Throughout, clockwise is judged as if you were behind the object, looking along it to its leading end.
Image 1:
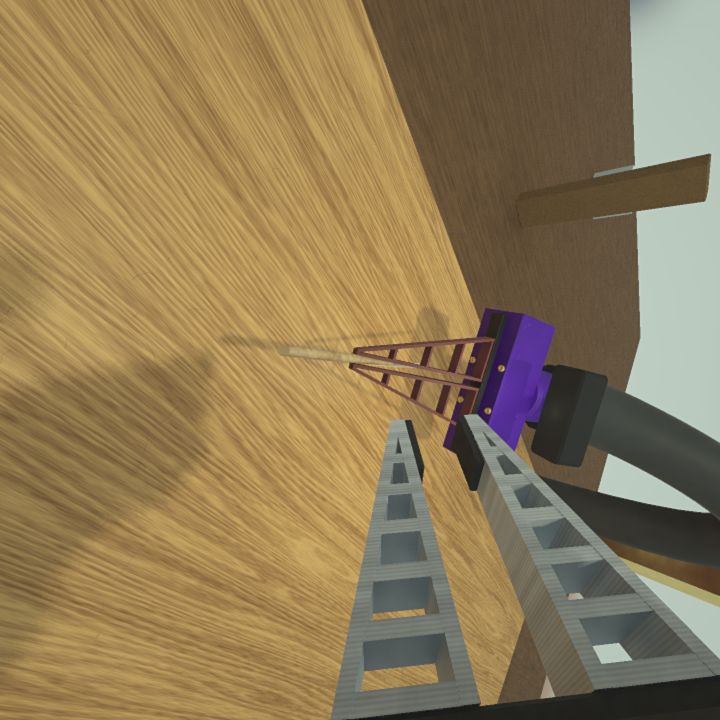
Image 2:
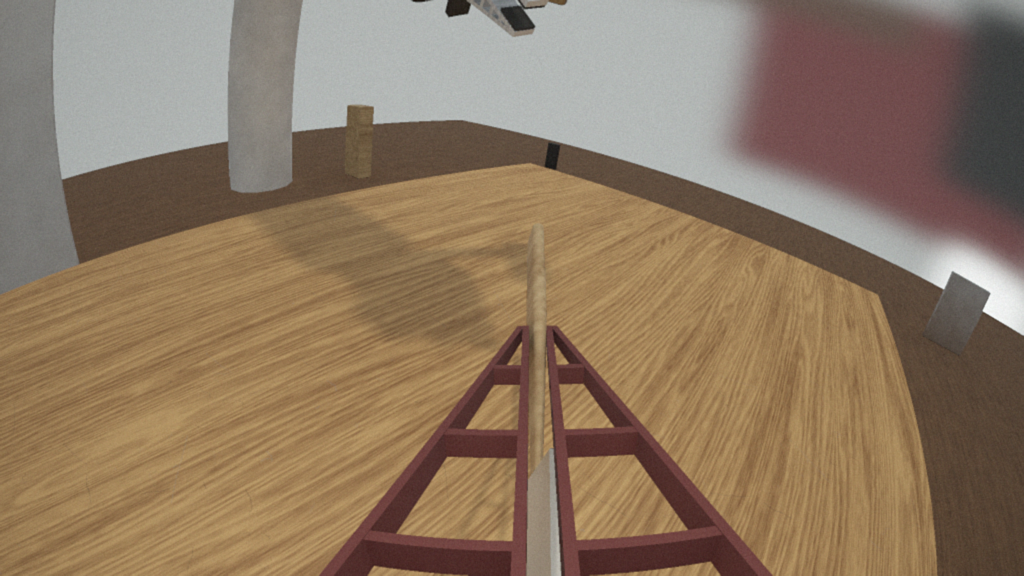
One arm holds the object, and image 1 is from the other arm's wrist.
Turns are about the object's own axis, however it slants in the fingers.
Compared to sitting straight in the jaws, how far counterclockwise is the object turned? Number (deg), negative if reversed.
-15
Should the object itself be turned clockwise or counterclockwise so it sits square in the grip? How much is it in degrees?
15° counterclockwise
